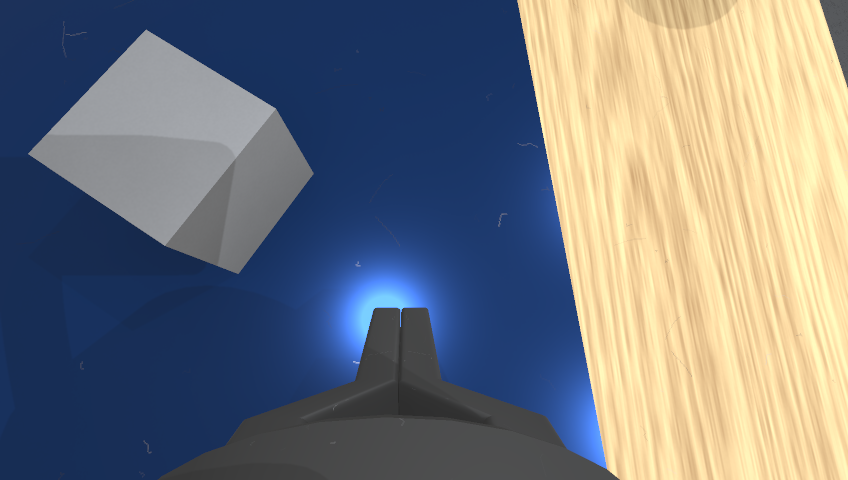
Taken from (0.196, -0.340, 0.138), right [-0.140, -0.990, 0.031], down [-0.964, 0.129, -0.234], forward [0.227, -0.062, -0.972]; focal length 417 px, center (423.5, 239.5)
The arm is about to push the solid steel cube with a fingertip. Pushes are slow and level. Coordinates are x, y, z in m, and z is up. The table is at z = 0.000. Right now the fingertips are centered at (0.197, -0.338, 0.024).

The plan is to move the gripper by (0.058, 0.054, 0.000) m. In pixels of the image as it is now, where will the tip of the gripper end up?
(191, 159)

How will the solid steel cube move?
It slides along with almost no turn.

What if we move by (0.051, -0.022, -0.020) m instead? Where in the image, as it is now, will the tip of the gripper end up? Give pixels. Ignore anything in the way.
(447, 177)
